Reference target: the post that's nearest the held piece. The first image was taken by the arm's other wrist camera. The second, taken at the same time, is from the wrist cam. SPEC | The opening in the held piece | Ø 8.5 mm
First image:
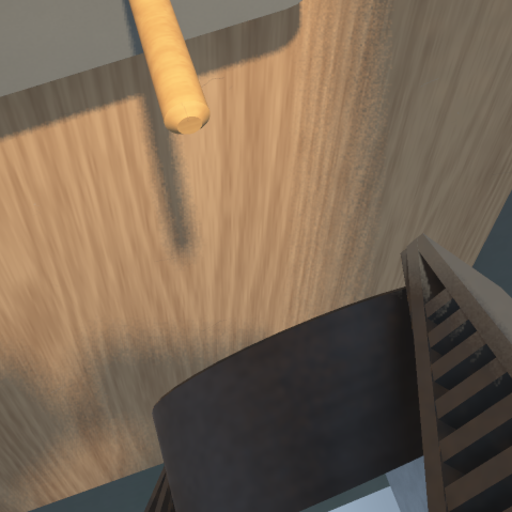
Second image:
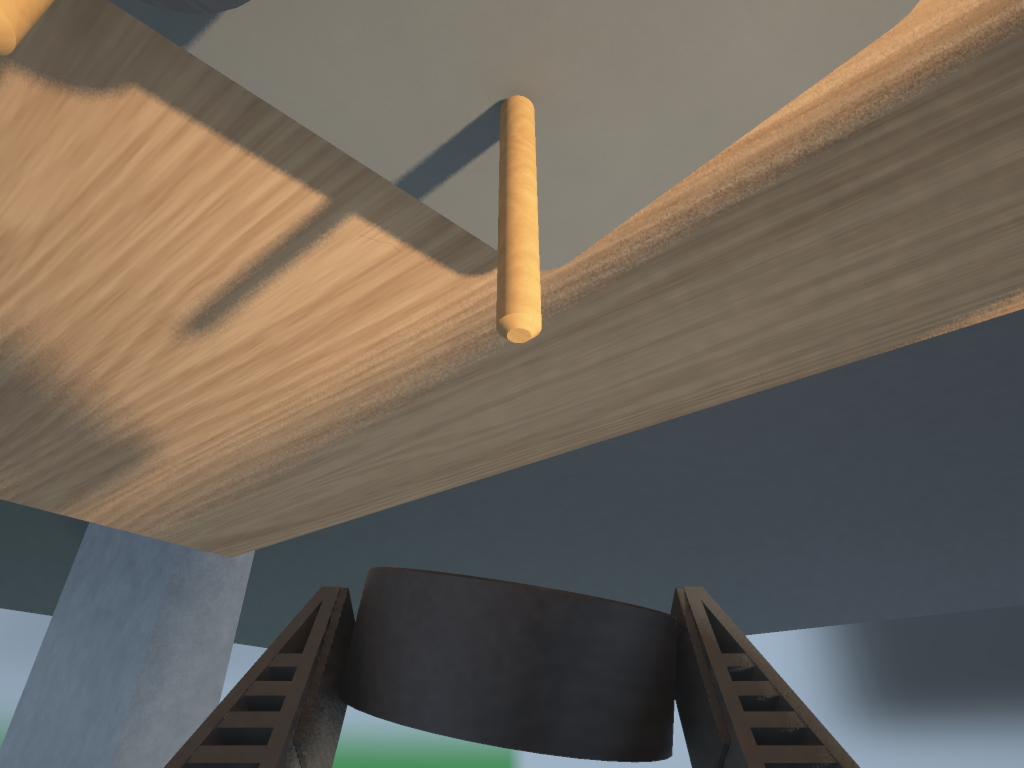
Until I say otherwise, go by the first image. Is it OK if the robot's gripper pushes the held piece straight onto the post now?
Not yet. Swing the held piece's back end 13.1° towards the camera, pivoting on its leading end. Shift the held piece 6.2 mm left and 7.0 mm towards the camera. Then push it straight on.
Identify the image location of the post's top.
(189,125)
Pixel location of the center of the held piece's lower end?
(315,349)
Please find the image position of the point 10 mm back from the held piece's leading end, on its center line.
(343,427)
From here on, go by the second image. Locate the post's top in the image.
(519,335)
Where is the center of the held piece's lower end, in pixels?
(520,595)
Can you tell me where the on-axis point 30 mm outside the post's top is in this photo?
(520,512)
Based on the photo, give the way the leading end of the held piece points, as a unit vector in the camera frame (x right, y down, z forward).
[0.15, -0.91, 0.38]
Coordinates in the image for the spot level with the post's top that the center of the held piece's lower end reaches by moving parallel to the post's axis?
(518,368)
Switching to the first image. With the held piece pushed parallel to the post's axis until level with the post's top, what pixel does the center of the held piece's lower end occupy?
(235,139)
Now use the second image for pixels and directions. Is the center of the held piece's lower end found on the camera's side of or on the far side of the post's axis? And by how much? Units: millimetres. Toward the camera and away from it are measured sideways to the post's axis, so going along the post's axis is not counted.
9.3 mm to the far side
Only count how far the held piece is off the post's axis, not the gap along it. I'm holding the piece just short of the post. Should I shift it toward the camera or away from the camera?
I should shift it toward the camera.
